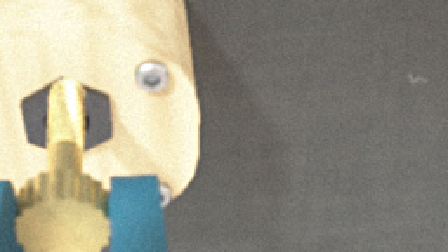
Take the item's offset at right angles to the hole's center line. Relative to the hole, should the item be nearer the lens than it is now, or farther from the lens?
Farther
